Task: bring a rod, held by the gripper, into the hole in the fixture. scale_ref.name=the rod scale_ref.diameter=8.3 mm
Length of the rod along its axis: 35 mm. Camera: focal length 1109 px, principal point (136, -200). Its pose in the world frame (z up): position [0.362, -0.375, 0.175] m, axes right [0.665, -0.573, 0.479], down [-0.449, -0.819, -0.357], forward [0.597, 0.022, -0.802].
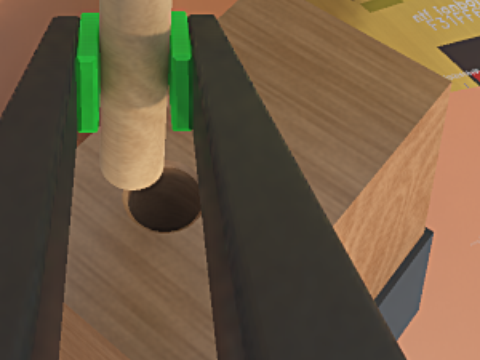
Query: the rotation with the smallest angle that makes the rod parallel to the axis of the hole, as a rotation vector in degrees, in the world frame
[-2, -1, 1]
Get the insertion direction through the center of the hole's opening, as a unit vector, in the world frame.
[0.00, -0.68, -0.73]
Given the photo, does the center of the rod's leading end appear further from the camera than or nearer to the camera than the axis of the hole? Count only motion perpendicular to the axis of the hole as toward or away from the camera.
Nearer
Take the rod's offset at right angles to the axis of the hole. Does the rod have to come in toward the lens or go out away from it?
out
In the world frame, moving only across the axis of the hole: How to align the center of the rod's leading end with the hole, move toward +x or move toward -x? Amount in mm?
3.5 mm +x
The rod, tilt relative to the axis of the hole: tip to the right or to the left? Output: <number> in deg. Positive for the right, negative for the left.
-3
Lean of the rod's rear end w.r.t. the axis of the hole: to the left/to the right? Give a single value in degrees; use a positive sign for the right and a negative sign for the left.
+3
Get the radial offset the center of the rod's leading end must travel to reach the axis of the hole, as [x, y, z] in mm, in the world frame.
[3.5, -1.7, 1.6]
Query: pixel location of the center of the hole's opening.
(164, 195)
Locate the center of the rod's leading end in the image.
(132, 162)
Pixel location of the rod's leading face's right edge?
(163, 162)
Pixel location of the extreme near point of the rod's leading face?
(133, 190)
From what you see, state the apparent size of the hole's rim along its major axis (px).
75
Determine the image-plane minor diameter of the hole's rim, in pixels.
65
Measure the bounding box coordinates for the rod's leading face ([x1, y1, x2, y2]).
[100, 136, 163, 190]
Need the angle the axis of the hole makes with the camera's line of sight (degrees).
35
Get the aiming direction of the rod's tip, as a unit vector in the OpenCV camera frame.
[-0.02, 0.82, 0.58]
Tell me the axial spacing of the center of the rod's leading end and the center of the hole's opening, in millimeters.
8.7
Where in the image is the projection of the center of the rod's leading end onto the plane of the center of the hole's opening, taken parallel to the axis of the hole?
(134, 203)
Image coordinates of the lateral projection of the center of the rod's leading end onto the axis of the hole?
(163, 154)
